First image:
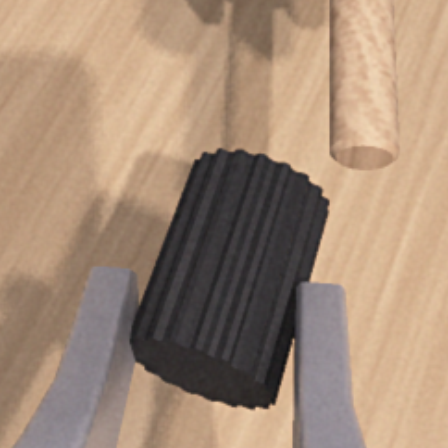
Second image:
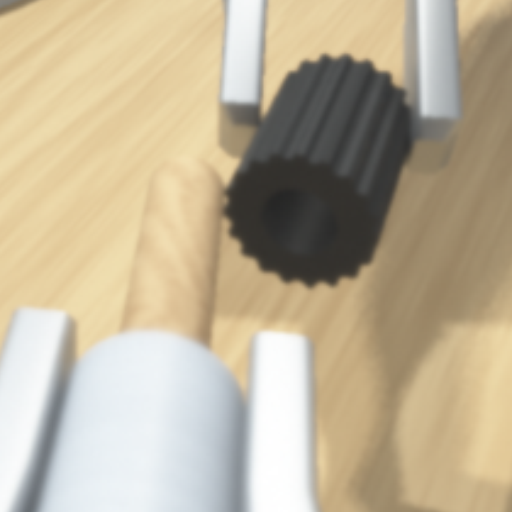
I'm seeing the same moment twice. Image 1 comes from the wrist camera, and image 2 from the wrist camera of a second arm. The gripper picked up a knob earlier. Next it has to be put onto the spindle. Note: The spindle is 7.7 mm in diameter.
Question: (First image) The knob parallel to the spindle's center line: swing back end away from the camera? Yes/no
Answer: yes
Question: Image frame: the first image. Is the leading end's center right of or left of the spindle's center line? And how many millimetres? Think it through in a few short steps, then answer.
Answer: Leading end at (259, 188), spindle at (364, 158)
Gap along the axis ≈ 2.4 mm
Pushed straight on, it lands at (260, 169)
Its miss has a component of 103.4 px left
Scale that way ≈ 8.86 px/mm
Offset = 103.4 / 8.86 = 11.7 mm
Final answer: left, 11.7 mm
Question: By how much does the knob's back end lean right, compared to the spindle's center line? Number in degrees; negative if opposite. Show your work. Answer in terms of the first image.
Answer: Leading end at (259, 188)
20 mm back along its center line: (206, 351)
If it were straight, that would be at (251, 364)
The difference has a component of 45.1 px left
At about 9.55 px/mm, that's 45.1 / 9.55 = 4.7 mm
Its back end leans asin(4.7 / 20) = 14° that way, so its leading end points right
Final answer: -14
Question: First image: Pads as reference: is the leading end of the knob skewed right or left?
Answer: right
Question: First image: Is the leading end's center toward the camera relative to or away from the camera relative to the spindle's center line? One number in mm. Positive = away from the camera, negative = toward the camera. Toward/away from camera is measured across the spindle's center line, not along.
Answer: 4.1
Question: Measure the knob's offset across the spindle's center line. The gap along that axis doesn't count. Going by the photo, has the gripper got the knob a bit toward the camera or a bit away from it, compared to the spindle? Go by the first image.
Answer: A bit away from the camera, 4.1 mm.
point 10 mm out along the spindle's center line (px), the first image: (365, 244)
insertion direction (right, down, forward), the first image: [0.11, -0.83, 0.54]
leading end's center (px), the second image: (298, 222)
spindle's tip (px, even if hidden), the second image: (187, 186)
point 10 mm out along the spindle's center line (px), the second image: (194, 138)
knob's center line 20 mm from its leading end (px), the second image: (339, 125)
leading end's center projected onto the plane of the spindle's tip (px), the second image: (298, 234)
